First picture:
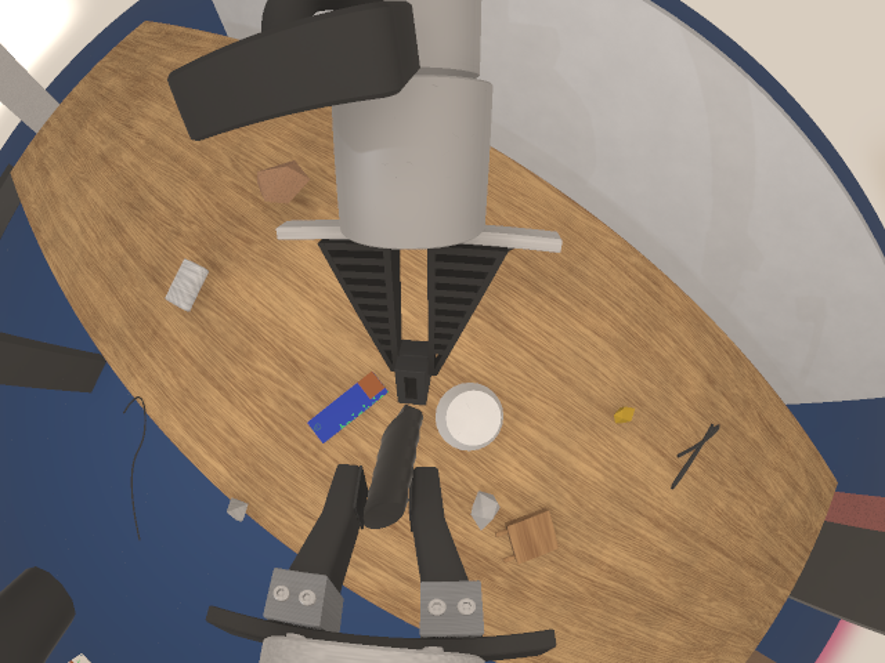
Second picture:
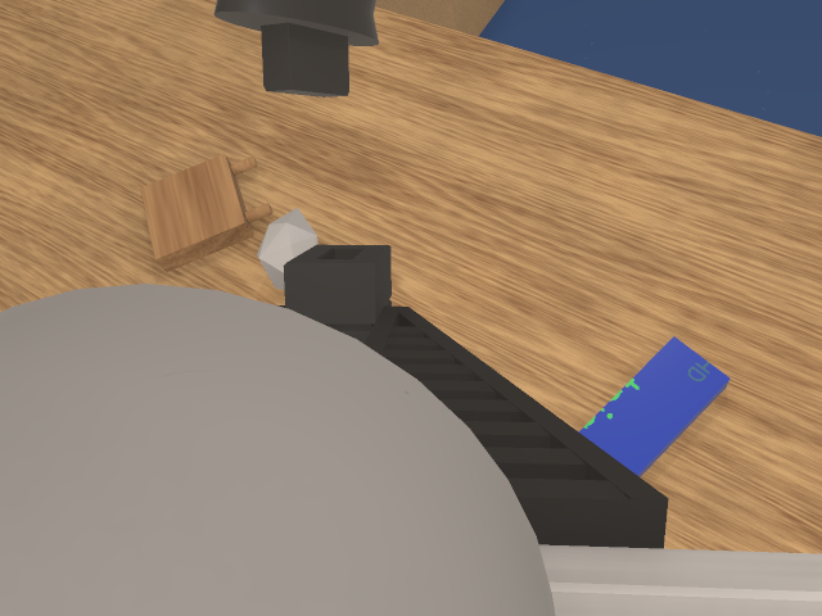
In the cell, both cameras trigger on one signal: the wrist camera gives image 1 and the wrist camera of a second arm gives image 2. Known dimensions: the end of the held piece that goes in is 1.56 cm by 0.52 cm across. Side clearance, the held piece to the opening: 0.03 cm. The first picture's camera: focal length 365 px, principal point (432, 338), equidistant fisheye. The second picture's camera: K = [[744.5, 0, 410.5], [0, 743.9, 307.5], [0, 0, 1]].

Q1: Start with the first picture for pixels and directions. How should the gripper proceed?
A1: Roll the held piece 25° counterclockwise, as seen from its rear end. Shift the held piece 13.8 mm to the far side. Then slide it straight in.
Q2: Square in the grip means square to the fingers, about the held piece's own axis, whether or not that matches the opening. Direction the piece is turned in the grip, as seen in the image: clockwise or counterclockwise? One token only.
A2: clockwise
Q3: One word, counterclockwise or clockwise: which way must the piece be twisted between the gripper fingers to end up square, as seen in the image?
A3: counterclockwise
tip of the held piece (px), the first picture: (404, 415)
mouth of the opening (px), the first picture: (410, 388)
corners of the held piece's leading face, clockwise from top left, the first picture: (405, 404), (416, 408), (403, 425), (393, 421)
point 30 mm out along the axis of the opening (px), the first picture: (400, 437)
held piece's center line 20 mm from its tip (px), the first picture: (395, 454)
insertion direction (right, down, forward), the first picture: [0.12, -0.65, 0.75]
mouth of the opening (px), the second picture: (341, 253)
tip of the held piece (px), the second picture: (308, 93)
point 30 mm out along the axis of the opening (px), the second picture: (337, 81)
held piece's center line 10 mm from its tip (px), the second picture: (306, 26)
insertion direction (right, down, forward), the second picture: [0.01, 0.98, 0.20]
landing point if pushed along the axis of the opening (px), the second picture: (314, 263)
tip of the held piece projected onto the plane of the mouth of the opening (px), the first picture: (414, 370)
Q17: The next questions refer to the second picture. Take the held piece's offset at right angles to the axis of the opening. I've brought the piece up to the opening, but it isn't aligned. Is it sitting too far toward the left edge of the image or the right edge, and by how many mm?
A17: The left edge, 4.8 mm
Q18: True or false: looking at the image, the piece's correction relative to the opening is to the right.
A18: True
